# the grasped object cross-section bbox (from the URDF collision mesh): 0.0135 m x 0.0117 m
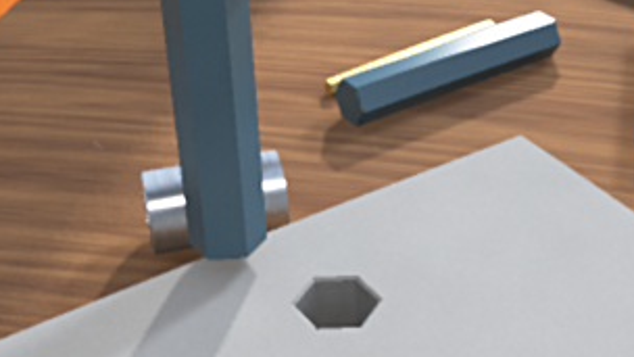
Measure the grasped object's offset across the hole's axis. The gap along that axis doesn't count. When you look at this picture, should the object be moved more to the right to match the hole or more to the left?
right

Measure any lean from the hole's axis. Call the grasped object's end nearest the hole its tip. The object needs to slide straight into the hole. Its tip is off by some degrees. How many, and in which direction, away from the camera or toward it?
5.9 degrees, toward the camera.

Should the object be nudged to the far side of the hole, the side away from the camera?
No
